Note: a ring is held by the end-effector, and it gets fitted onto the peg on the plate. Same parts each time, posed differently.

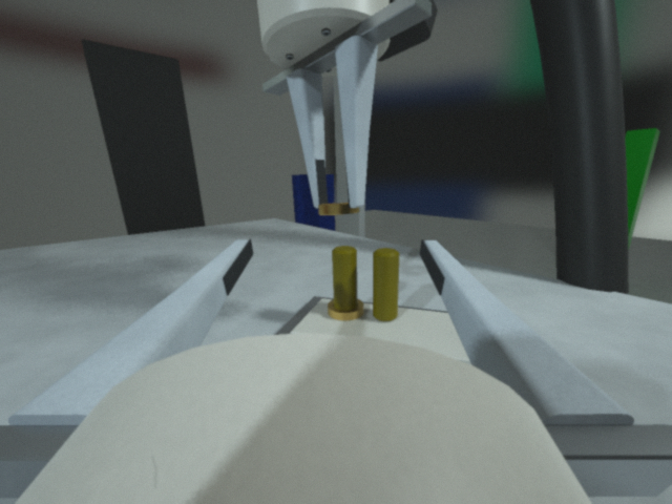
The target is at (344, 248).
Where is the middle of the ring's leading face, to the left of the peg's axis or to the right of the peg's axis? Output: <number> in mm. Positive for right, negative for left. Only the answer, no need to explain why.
-3

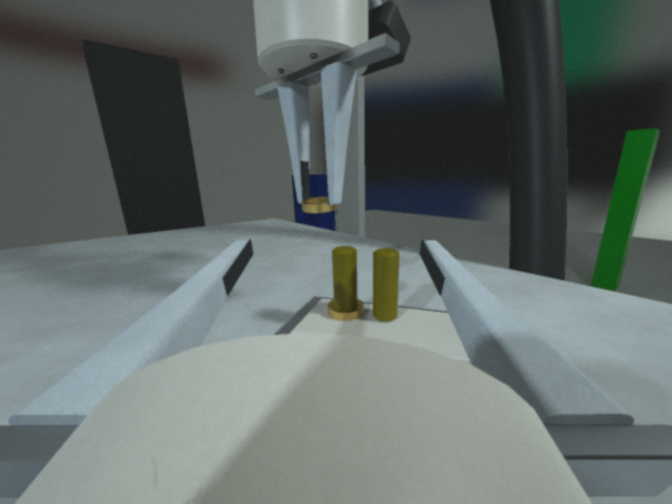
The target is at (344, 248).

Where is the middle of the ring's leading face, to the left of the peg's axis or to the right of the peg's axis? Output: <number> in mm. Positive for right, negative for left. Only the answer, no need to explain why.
-17

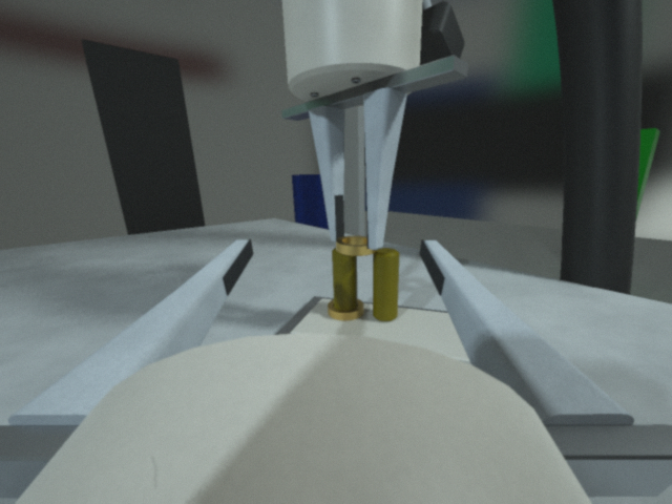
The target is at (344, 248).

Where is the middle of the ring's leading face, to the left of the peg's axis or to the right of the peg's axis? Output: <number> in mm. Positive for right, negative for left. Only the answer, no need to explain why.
9

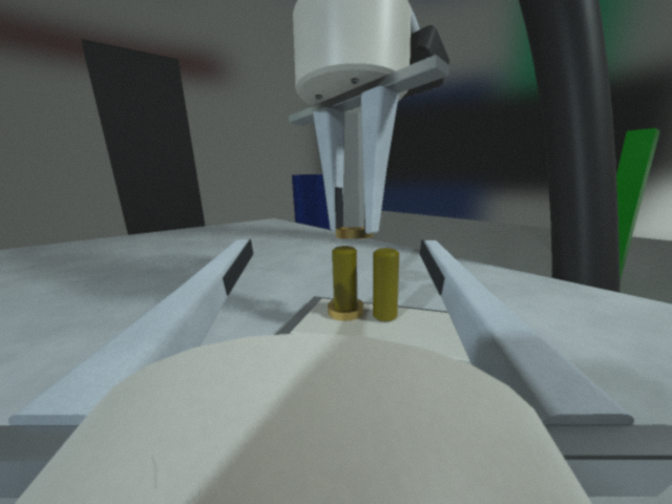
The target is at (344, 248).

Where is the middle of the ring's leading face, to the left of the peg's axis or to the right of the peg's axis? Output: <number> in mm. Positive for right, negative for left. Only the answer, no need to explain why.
8

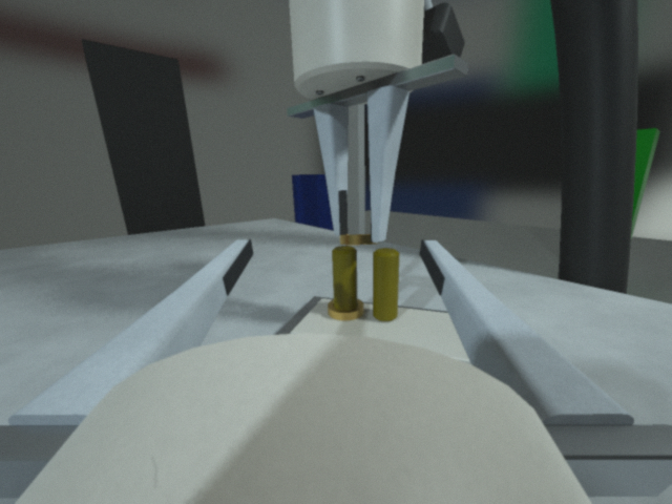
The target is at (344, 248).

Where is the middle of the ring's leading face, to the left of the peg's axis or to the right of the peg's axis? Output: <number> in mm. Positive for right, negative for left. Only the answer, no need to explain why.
11

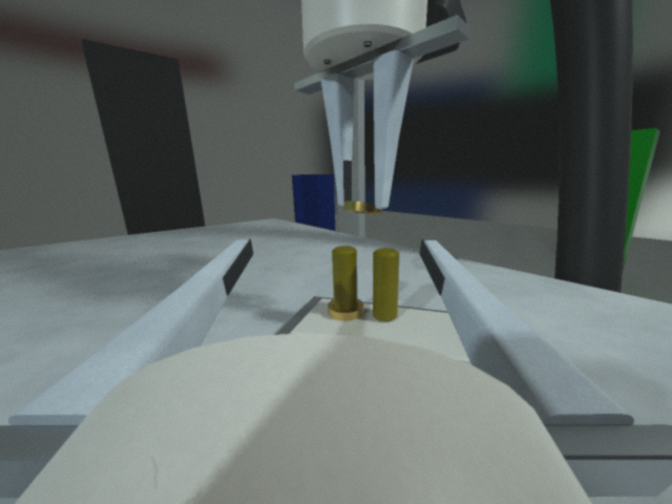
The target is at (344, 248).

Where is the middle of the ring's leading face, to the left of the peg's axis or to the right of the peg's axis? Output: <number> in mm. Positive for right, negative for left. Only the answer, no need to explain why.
14
